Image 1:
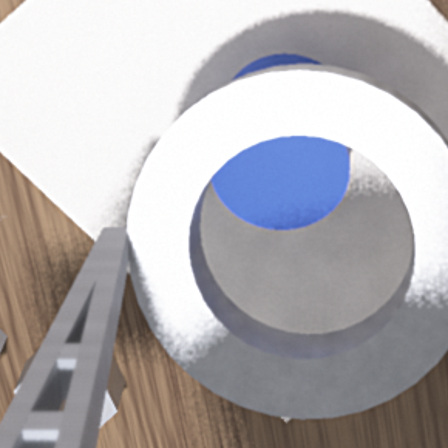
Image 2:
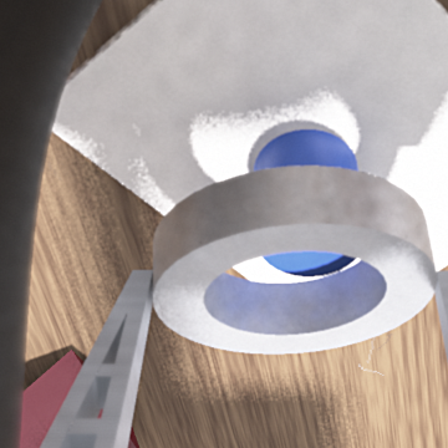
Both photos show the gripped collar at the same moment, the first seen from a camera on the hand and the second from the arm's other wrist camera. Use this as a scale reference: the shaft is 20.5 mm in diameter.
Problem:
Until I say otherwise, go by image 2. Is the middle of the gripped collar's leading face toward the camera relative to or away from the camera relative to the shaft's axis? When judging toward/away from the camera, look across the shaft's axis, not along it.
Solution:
toward
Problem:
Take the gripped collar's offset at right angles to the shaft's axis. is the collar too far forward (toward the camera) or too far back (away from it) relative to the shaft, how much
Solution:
too far forward, 6.0 mm
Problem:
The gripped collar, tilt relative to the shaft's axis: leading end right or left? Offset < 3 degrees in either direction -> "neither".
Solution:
neither
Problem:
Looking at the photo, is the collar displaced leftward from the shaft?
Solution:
Yes
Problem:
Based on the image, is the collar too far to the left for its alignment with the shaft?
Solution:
Yes
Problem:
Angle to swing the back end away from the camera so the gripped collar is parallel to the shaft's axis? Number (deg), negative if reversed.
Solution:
-17
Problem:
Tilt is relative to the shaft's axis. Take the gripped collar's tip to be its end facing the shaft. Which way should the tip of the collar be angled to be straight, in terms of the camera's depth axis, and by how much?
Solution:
Away from the camera, 17°
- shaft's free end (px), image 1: [279, 168]
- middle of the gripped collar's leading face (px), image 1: [306, 229]
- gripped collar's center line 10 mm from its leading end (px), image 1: [300, 246]
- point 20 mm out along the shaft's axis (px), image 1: [270, 241]
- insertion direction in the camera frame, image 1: [0.08, -0.39, 0.92]
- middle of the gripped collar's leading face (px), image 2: [290, 241]
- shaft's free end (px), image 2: [311, 237]
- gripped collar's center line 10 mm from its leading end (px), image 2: [295, 294]
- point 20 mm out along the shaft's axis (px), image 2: [319, 320]
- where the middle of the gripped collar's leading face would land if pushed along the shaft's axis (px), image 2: [288, 214]
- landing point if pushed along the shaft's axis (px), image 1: [308, 204]
